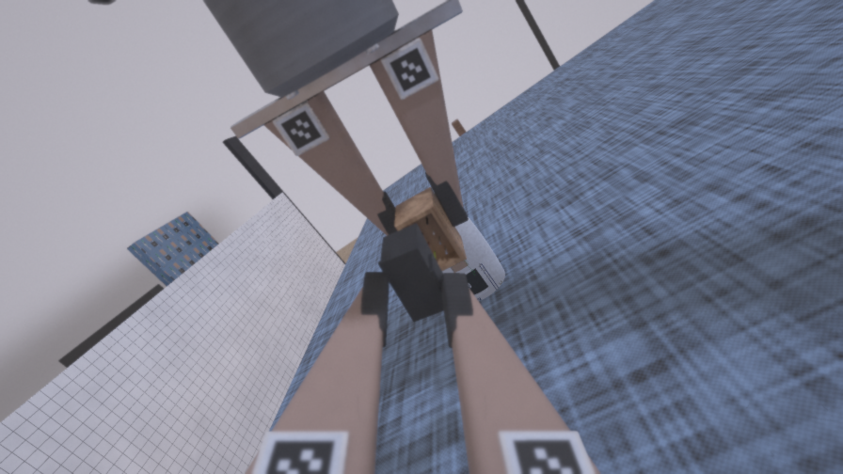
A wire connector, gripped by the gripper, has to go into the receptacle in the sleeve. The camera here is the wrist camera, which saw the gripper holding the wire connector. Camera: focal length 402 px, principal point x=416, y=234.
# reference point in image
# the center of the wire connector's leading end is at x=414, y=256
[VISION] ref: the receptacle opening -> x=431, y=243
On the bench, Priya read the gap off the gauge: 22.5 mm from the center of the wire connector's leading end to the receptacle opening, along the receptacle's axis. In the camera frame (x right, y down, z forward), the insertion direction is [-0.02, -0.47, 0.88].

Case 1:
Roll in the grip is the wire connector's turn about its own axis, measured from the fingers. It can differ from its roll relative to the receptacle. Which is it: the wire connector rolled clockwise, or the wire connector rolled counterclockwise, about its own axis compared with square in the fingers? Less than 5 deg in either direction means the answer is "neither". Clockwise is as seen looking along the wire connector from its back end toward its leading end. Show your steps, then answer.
Across its leading end, its midline runs from x=398, y=263 to x=430, y=249
Square in the fingers, that would run from x=396, y=256 to x=432, y=256
So it's rolled about 27° counterclockwise
Answer: Counterclockwise
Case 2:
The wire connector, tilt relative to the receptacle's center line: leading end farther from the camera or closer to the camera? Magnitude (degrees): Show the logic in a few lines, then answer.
If it were straight, the wire connector would be seen about 31° from end-on
It's seen about 31° from end-on
Its back end leans 31 - 31 = 0°
Answer: 0 deg
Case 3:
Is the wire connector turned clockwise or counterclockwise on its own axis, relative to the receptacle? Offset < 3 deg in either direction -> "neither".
Clockwise
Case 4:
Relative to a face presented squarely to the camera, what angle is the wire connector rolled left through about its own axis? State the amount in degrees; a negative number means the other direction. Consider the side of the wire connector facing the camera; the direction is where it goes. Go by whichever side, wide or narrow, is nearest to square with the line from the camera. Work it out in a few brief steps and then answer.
Across its leading end, its midline runs from x=398, y=263 to x=430, y=249
Square to the camera, that would run from x=396, y=257 to x=432, y=256
So it's rolled about 24° left
Answer: 24
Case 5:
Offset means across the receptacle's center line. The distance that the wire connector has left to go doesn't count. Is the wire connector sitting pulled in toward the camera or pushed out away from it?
Pulled in toward the camera, 7.4 mm.
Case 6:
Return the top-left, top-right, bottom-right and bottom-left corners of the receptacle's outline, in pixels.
x=402, y=228, x=431, y=212, x=459, y=258, x=432, y=271
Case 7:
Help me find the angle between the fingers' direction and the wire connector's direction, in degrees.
0 deg
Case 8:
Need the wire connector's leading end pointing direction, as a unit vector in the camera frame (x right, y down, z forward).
[-0.02, -0.47, 0.88]
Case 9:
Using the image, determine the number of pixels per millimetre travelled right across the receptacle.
2.2
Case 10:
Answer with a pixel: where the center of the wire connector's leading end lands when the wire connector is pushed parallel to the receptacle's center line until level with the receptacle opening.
x=413, y=230
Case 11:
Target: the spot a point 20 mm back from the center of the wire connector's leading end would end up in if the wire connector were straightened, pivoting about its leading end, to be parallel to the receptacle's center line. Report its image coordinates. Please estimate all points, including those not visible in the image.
x=415, y=285
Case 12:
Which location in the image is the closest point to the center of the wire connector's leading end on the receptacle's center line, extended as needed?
x=434, y=270
